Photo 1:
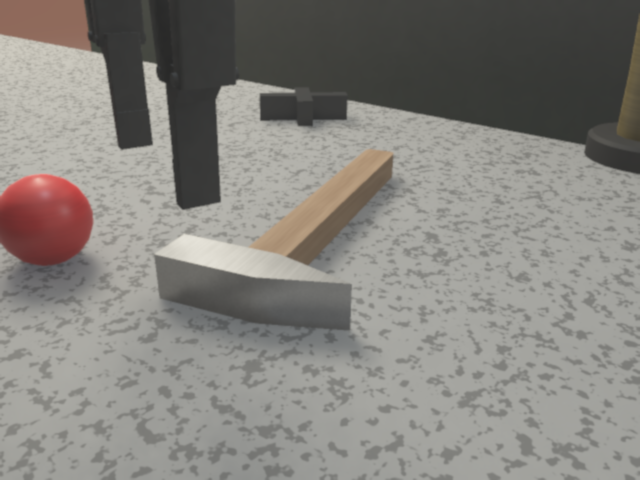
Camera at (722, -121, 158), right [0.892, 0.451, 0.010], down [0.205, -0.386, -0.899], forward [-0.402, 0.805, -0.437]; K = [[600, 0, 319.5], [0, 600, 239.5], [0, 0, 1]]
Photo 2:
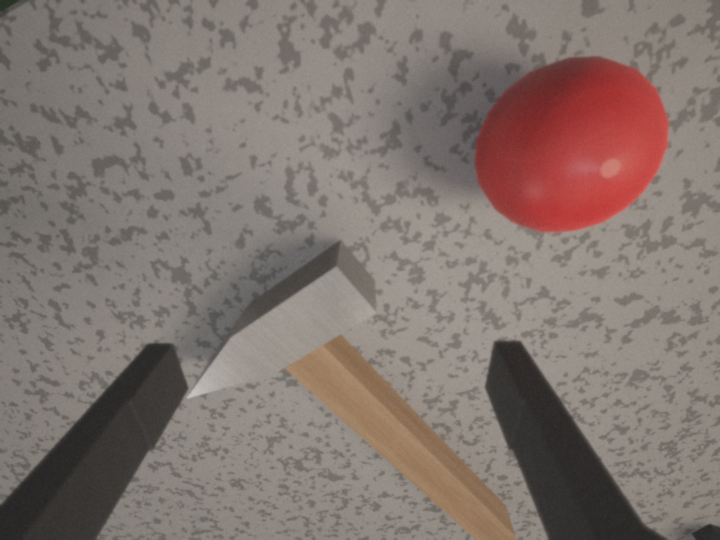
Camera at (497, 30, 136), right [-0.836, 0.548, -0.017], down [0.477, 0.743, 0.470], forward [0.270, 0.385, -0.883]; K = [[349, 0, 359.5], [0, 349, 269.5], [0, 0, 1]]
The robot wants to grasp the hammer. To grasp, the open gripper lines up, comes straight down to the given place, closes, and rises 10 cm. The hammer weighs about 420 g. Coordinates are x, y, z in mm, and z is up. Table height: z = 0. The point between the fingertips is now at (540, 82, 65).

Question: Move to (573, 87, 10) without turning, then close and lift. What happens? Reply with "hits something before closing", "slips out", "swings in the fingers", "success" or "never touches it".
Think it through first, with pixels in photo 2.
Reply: Open fingertips: (196, 316) and (384, 315)
Their height above the table: 10 mm
Way in: clear.
The fingers overlap it by 15 mm from their tips.
Width at the pads: 57 mm
Once gripped, the pads press on it about 35° from head-on.
Weight: about 420 g
Center of mass: (306, 340), 12 mm horizontally from the middle of where it's gripped
The pads can hold that.
Answer: success

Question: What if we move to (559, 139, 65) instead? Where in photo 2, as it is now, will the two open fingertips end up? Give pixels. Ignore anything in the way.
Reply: (265, 491) and (505, 492)
